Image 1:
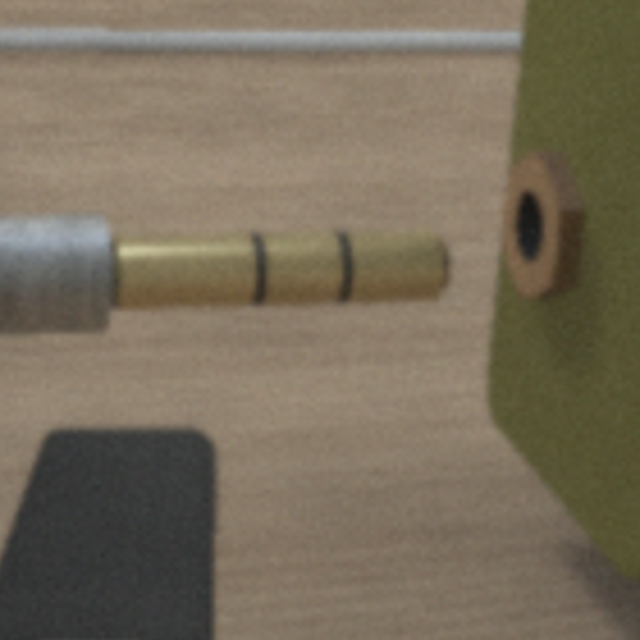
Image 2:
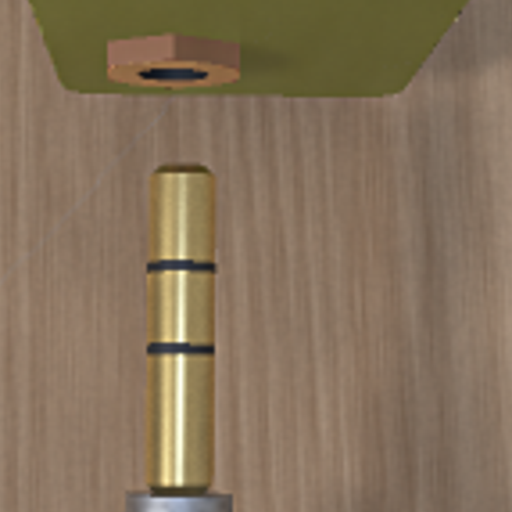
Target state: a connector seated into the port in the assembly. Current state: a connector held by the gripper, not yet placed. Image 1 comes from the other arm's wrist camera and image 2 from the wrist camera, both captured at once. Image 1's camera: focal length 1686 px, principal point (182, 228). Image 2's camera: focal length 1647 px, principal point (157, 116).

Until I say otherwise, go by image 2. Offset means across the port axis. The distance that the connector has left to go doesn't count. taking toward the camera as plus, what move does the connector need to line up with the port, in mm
+3.1 mm
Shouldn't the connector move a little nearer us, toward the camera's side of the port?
Yes
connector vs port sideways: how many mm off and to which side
1.0 mm, right
